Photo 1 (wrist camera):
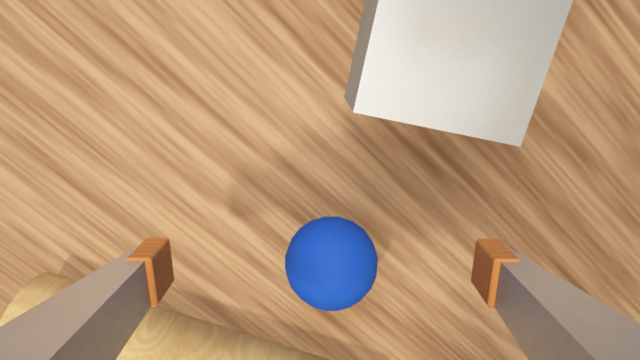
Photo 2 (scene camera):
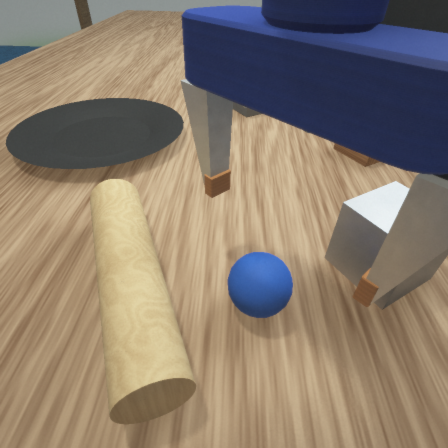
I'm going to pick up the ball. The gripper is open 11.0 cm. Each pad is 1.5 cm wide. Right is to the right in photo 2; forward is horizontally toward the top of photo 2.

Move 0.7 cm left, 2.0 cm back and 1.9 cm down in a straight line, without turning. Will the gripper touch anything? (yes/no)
no
